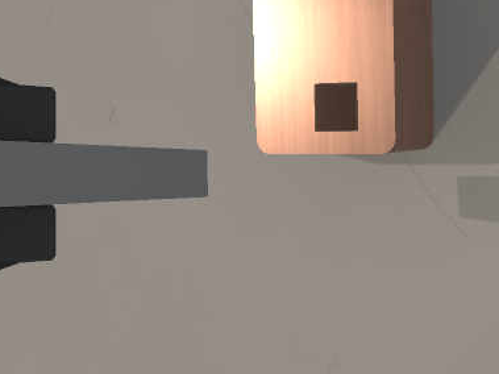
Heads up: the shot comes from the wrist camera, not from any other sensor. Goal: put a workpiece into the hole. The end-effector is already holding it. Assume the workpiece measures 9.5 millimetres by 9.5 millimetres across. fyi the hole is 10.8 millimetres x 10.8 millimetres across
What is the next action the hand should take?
Swing the workpiece's back end 4 degrees down in the image and 4 degrees away from the camera, pivoting on its leading end. Move the workpiece 13 mm up in the image and 18 mm toward the camera. Then slide it straight in.
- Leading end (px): [188, 173]
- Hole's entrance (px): [335, 107]
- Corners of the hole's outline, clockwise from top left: [314, 84], [356, 82], [357, 130], [315, 130]
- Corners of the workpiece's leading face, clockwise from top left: [168, 150], [208, 150], [208, 196], [168, 196]
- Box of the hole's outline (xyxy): [314, 82, 357, 130]
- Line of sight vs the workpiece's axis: 32 degrees
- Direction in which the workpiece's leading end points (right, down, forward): [0.31, 0.00, 0.95]
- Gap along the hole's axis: 33 mm
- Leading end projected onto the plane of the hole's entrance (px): [271, 164]
